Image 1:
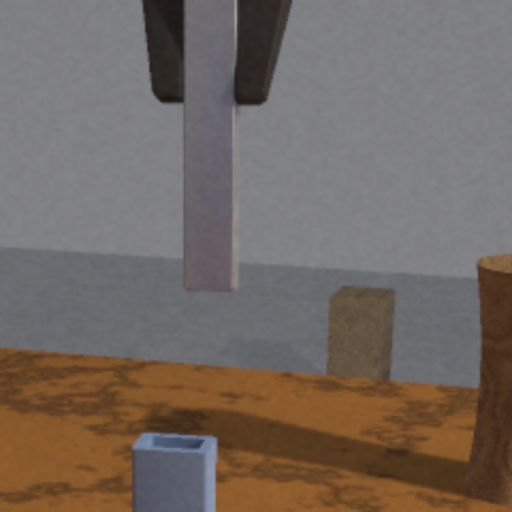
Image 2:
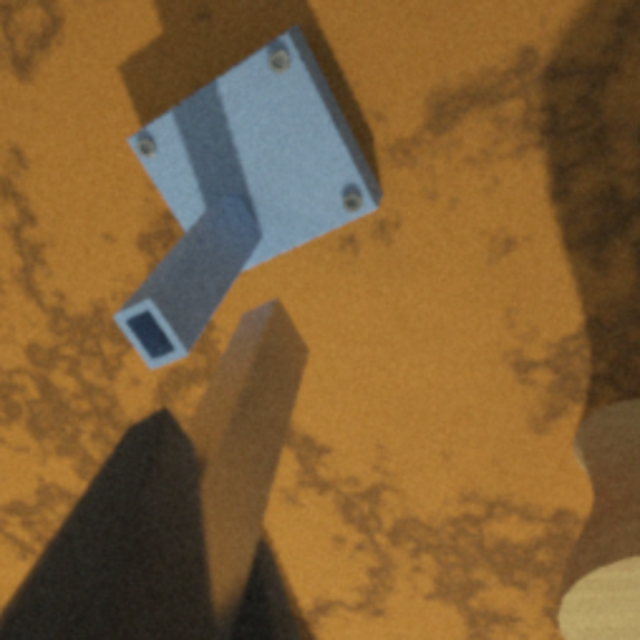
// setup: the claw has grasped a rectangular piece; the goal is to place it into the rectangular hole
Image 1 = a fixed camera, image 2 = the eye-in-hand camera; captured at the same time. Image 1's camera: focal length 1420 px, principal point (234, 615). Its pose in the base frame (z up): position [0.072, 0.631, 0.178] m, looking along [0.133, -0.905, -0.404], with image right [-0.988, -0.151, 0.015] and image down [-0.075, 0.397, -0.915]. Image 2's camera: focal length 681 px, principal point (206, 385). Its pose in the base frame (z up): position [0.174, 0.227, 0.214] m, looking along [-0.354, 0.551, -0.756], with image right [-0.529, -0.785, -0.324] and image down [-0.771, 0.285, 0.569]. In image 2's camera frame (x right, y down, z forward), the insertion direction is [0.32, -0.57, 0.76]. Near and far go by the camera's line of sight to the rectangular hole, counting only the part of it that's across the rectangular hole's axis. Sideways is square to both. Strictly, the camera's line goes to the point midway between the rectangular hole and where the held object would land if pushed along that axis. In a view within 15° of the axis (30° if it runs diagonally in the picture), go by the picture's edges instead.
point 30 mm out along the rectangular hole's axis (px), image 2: (96, 407)
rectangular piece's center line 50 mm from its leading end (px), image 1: (212, 73)
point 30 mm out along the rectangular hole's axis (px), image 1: (174, 309)
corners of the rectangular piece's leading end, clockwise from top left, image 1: (186, 291), (191, 288), (235, 289), (231, 292)
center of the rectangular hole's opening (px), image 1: (174, 442)
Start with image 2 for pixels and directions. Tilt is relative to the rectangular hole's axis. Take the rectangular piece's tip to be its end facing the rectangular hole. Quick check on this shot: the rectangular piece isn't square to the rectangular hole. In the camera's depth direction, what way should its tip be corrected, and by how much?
Toward the camera, 5°
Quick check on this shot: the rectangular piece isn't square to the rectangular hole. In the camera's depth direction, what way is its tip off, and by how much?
Away from the camera, 5°
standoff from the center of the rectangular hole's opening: 26 mm
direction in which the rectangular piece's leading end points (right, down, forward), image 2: [0.26, -0.52, 0.81]
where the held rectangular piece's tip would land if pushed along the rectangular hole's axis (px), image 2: (306, 269)
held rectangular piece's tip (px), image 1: (210, 290)
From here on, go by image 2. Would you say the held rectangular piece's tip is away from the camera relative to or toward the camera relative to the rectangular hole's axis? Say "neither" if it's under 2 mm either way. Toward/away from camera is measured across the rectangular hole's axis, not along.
toward
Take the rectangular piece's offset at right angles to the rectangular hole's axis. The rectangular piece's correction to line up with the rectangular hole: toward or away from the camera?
Away
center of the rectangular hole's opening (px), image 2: (150, 335)
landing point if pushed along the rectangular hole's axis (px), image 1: (210, 392)
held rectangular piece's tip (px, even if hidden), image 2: (276, 331)
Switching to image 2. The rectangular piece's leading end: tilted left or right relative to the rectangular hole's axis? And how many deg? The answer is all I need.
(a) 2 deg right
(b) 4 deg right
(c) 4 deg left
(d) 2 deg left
d
